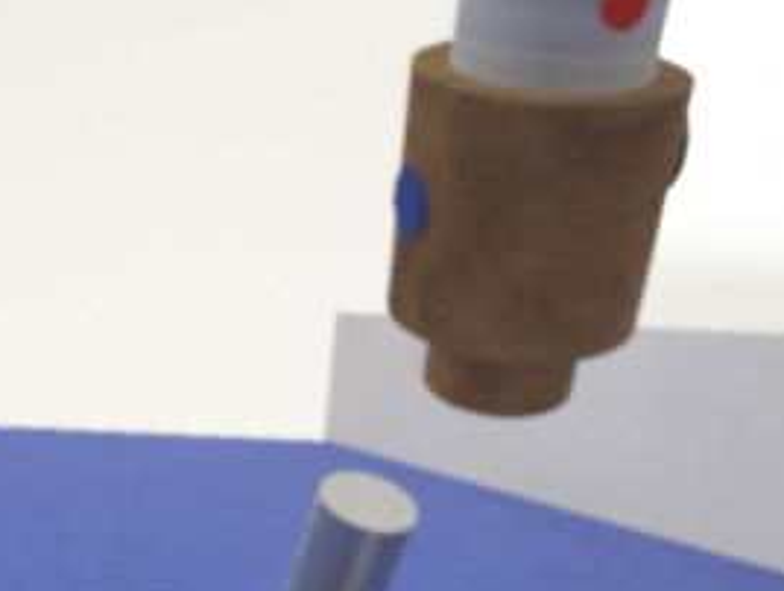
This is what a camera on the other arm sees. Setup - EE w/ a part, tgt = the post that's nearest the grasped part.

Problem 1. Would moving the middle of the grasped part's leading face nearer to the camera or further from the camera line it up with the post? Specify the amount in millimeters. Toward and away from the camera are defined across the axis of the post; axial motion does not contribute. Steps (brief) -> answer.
Leading end at (496, 383), post at (368, 501)
Gap along the axis ≈ 21.2 mm
Pushed straight on, it lands at (442, 510)
Its miss has a component of 17.9 px further from the camera
Scale that way ≈ 3.5 px/mm
Offset = 17.9 / 3.5 = 5.1 mm
So: Nearer, 5.1 mm
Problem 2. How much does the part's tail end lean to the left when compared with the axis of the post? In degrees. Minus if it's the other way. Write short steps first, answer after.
Leading end at (496, 383)
30 mm back along its center line: (536, 153)
If it were straight, that would be at (590, 162)
The difference has a component of 53.5 px to the left
At about 8.44 px/mm, that's 53.5 / 8.44 = 6.3 mm
Its tail end leans asin(6.3 / 30) = 12° that way, so its leading end points to the right
So: +12
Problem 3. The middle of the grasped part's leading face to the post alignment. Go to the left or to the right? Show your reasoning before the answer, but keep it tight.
Leading end at (496, 383), post at (368, 501)
Gap along the axis ≈ 21.2 mm
Pushed straight on, it lands at (442, 510)
Its miss has a component of 71.9 px to the right
Scale that way ≈ 6.86 px/mm
Offset = 71.9 / 6.86 = 10.5 mm
So: Left
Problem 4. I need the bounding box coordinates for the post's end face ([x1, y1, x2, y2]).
[320, 472, 417, 532]
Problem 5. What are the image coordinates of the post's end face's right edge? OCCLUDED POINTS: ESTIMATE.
(416, 519)
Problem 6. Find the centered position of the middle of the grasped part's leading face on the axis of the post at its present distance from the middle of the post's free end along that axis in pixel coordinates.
(416, 371)
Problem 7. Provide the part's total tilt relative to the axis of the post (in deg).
12°
